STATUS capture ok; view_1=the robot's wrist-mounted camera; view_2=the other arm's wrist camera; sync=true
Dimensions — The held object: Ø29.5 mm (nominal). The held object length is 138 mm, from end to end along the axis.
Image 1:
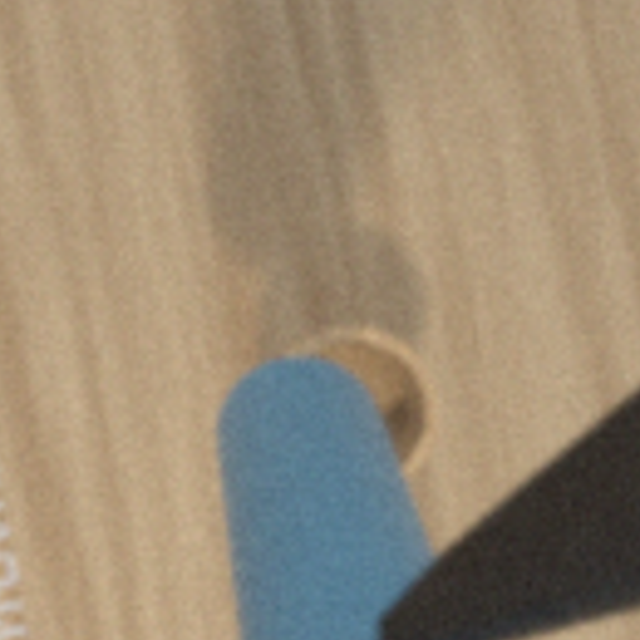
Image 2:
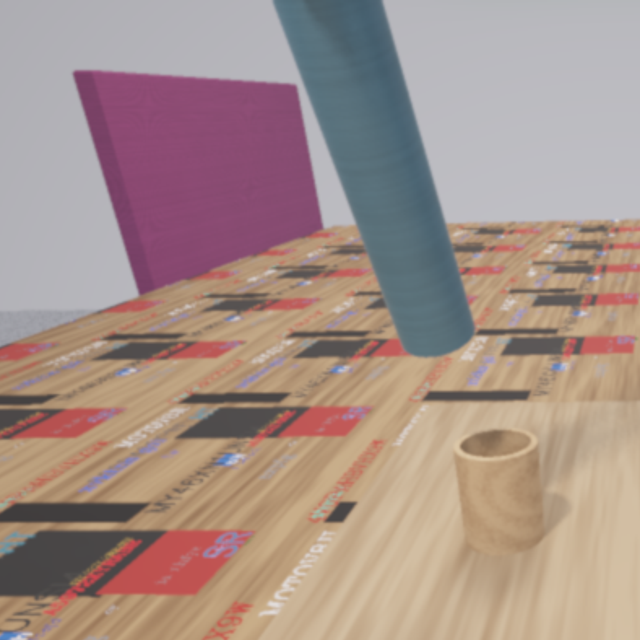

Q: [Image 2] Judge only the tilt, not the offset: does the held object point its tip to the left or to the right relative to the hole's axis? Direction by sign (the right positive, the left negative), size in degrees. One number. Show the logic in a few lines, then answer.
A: Tip at (438, 334)
50 mm back along its center line: (398, 212)
If it were straight, that would be at (420, 197)
The difference has a component of 22.1 px to the left
At about 2.92 px/mm, that's 22.1 / 2.92 = 7.6 mm
Its rear end leans asin(7.6 / 50) = 9° that way, so its tip points to the right
Answer: 9
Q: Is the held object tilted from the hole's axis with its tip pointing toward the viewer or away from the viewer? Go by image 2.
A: Away
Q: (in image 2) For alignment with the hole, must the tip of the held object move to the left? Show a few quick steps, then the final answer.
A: Tip at (438, 334), hole at (495, 443)
Gap along the axis ≈ 46.7 mm
Pushed straight in, it lands at (452, 445)
Its miss has a component of 42.8 px to the left
Scale that way ≈ 2.43 px/mm
Offset = 42.8 / 2.43 = 17.6 mm
Answer: No
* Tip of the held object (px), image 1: (298, 435)
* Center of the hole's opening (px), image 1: (355, 411)
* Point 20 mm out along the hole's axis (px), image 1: (370, 410)
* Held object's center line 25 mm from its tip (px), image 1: (312, 490)
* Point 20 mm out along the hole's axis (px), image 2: (490, 397)
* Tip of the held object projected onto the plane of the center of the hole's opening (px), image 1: (273, 434)
